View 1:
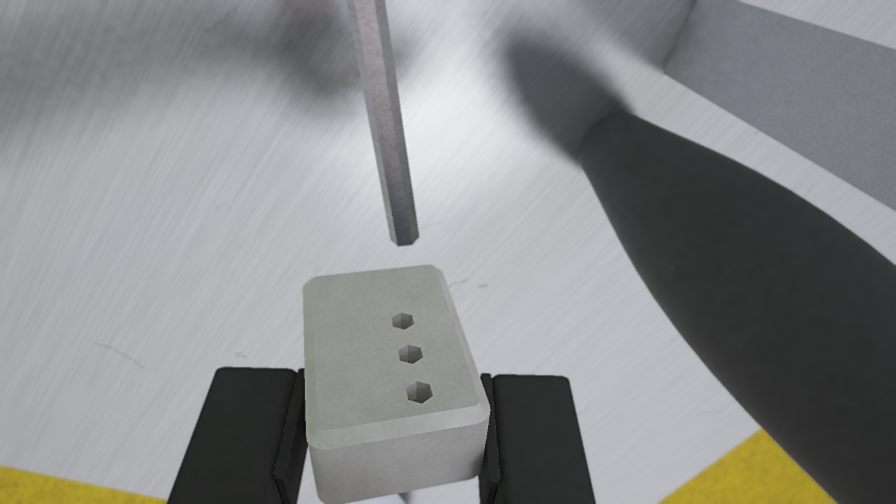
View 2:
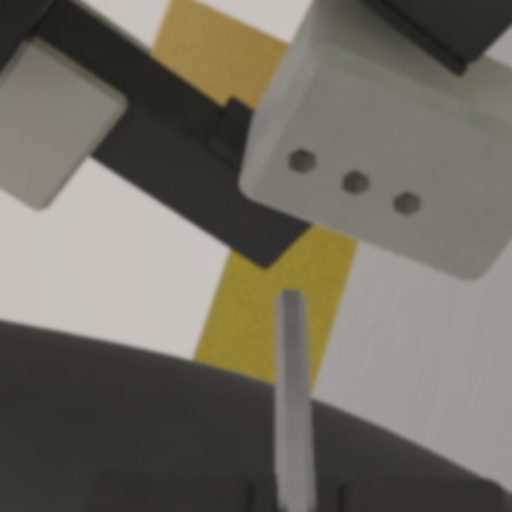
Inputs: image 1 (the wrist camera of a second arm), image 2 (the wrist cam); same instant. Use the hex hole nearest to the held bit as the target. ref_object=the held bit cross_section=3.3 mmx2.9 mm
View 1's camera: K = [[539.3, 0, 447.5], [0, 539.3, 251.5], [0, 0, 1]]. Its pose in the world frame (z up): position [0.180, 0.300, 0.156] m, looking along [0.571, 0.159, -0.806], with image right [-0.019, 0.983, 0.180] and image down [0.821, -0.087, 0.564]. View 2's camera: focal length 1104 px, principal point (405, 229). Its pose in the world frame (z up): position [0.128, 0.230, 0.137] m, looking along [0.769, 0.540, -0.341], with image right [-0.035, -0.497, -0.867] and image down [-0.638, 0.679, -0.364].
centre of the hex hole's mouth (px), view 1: (419, 392)
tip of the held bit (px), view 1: (405, 239)
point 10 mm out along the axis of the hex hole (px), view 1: (420, 343)
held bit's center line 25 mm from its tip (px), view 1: (366, 2)
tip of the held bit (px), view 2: (290, 298)
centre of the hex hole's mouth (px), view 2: (302, 161)
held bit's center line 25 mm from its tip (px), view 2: (295, 474)
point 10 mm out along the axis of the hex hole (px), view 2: (295, 210)
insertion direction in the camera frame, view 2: [0.00, -0.64, 0.77]
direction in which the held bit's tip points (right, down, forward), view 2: [-0.10, -0.57, 0.82]
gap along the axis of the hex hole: 27 mm
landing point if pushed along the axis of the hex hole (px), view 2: (308, 150)
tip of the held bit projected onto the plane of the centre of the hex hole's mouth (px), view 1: (405, 394)

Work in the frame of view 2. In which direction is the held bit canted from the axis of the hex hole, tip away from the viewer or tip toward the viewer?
away

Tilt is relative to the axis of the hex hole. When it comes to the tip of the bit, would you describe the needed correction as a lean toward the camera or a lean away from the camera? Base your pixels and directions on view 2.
Toward

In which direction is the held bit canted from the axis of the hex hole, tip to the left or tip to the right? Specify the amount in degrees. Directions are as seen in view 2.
left, 5°

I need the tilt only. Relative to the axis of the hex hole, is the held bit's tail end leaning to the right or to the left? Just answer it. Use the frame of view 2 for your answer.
right

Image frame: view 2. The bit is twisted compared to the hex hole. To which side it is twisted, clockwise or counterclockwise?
Counterclockwise

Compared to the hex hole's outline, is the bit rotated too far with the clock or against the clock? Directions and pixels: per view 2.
against

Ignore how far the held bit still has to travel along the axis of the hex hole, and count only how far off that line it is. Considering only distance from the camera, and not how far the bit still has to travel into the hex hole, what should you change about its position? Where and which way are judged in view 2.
Move it farther from the camera

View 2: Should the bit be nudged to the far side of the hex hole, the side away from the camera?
Yes

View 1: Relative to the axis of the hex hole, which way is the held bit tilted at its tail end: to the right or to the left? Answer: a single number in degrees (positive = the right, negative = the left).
-8

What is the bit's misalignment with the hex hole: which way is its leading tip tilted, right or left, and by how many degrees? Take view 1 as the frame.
Right, 8 degrees
